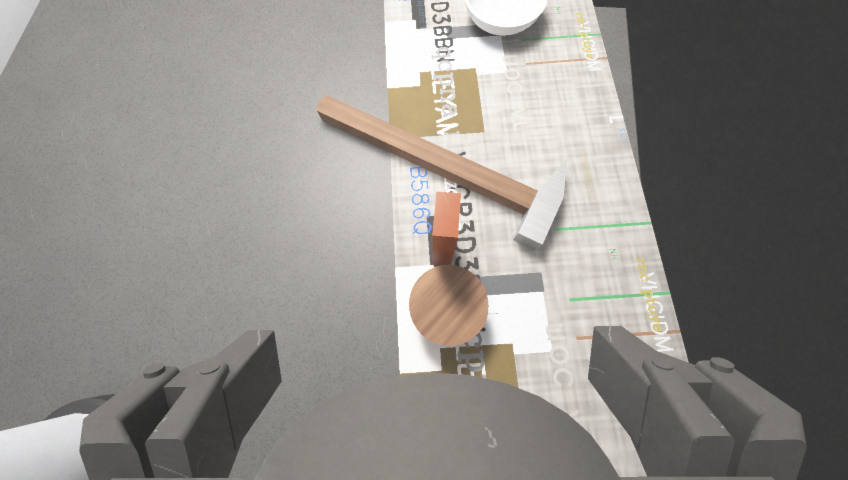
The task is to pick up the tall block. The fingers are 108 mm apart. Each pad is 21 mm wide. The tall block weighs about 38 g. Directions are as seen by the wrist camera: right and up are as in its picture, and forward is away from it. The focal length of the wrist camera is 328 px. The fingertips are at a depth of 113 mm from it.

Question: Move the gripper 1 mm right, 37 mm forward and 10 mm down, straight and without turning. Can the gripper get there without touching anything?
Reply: Yes.

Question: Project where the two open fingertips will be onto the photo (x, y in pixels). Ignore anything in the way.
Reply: [315, 350] and [551, 348]

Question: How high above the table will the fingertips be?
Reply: 126 mm
